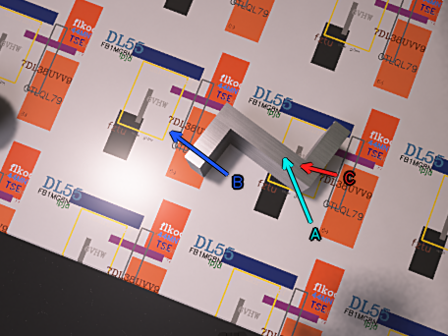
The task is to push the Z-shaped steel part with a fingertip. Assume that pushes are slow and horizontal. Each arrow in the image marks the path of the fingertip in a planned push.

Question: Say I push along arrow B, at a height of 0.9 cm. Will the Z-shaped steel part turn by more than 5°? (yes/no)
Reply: yes
